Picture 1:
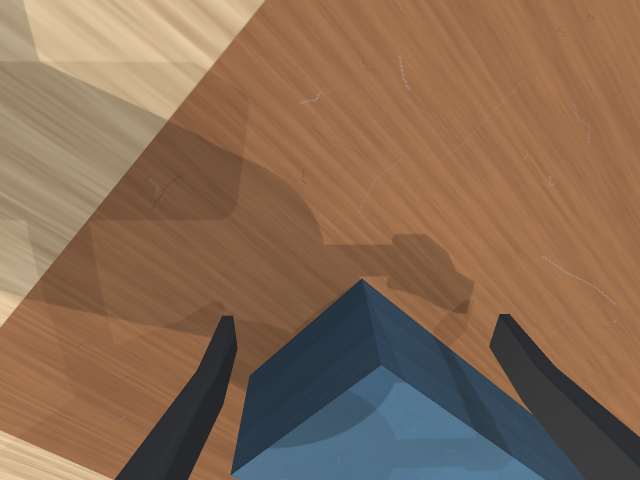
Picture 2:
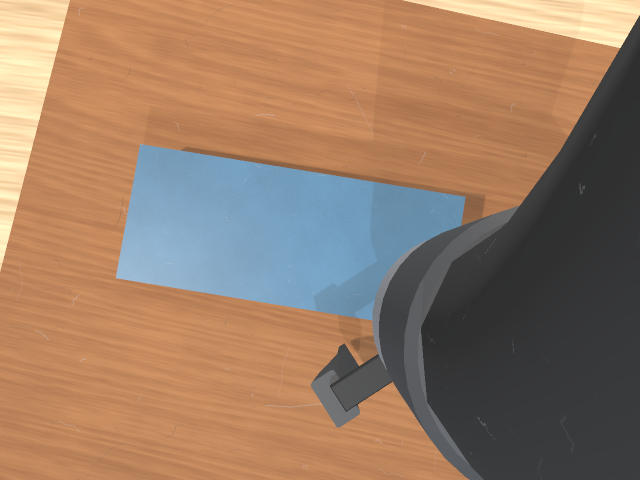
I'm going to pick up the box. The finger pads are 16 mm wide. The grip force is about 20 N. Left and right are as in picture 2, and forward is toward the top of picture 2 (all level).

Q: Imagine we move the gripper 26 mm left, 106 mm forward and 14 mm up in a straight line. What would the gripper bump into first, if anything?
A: The box
